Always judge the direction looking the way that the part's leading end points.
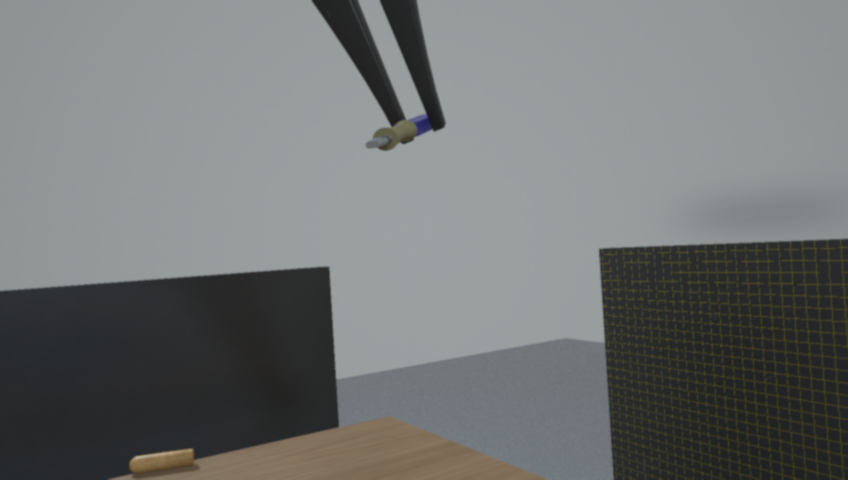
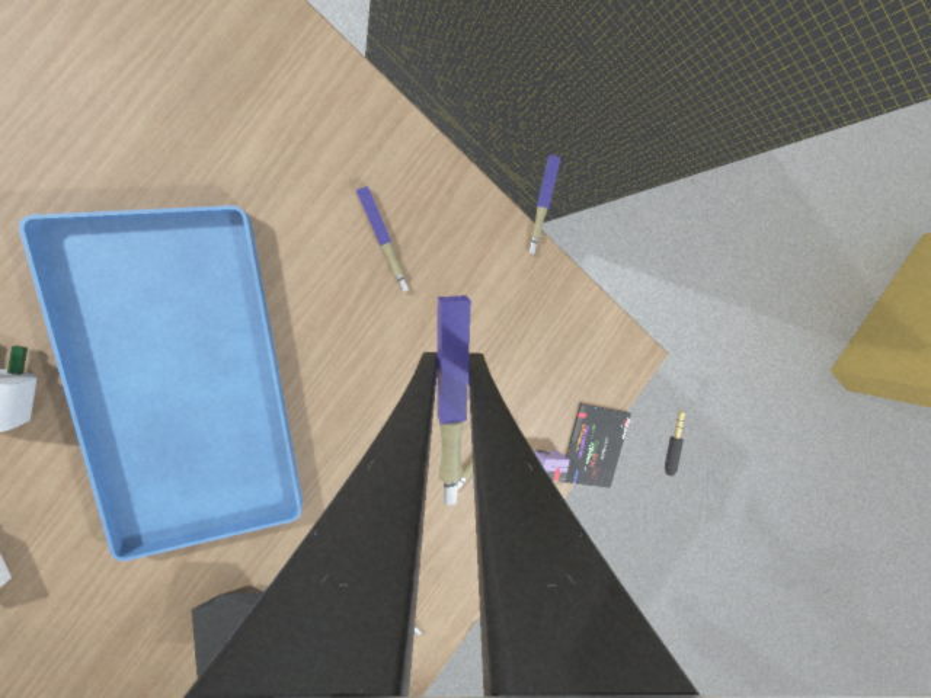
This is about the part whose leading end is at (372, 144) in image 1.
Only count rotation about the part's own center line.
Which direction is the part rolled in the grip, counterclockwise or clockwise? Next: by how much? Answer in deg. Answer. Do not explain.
Counterclockwise, 15 degrees
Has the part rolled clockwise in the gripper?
No
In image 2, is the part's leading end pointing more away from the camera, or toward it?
Away
